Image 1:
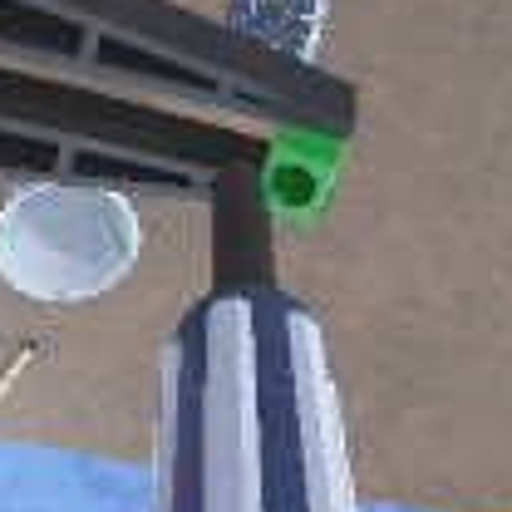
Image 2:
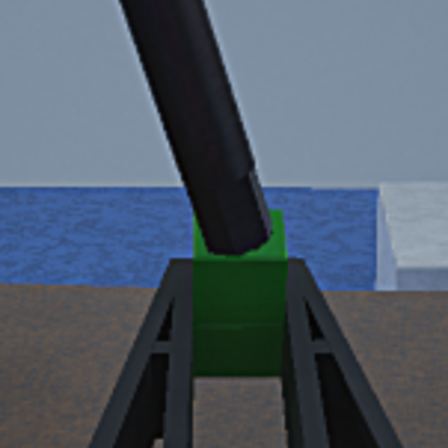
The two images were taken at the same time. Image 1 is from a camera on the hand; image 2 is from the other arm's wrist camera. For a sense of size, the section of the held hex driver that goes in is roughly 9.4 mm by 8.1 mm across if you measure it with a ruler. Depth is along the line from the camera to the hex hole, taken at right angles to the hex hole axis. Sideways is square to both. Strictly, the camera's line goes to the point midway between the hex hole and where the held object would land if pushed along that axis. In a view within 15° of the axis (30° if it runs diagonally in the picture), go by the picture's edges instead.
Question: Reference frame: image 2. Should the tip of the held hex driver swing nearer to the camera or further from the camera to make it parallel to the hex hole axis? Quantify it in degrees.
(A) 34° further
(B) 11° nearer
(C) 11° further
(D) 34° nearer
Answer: C
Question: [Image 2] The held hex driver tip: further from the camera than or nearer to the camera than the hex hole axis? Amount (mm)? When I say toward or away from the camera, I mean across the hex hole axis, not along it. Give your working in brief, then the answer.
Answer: Image 2: tip at (241, 241), hex hole at (239, 231)
Image 1: tip at (239, 183), hex hole at (292, 185)
Let g be the gap along the axis, d the offset away from image 2's camera, and s the offset to the right in image 2
s ≈ 0.4 mm
In image 2 it looks -1.2 mm out along the axis: 0.79 g + 0.61 d = -1.2
In image 1 it looks -8.5 mm across the axis (right is positive): 1.0 d + 0.05 s = -8.5
Solving: g = 5.1 mm, d = -8.5 mm
Final answer: Nearer, 8.5 mm
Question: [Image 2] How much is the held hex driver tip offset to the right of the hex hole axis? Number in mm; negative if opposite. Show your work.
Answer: Tip at (241, 241), hex hole at (239, 231)
Gap along the axis ≈ 5.1 mm
Pushed straight in, it lands at (240, 271)
Its miss has a component of 2.6 px to the right
Scale that way ≈ 7.38 px/mm
Offset = 2.6 / 7.38 = 0.4 mm
Final answer: 0.4
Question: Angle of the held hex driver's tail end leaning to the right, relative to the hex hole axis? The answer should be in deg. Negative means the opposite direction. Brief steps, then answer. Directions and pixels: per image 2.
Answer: Tip at (241, 241)
30 mm back along its center line: (168, 21)
If it were straight, that would be at (246, 26)
The difference has a component of 80.0 px to the left
At about 8.81 px/mm, that's 80.0 / 8.81 = 9.1 mm
Its tail end leans asin(9.1 / 30) = 18° that way, so its tip points to the right
Final answer: -18
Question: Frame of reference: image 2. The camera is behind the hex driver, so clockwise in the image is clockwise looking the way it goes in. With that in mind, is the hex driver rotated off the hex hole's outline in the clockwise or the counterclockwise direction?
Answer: It's rotated off in the counterclockwise direction.
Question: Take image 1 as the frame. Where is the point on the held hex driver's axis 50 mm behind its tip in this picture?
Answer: (244, 286)
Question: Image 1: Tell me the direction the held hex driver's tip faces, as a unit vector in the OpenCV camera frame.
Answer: [0.00, -0.43, 0.90]
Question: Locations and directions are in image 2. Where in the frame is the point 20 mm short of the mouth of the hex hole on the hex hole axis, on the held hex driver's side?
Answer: (241, 106)
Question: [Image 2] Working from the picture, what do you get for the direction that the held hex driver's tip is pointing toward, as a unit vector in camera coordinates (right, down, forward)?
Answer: [0.30, 0.88, 0.37]
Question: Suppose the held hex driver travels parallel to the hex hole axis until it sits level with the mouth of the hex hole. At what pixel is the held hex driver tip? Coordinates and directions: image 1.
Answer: (246, 169)
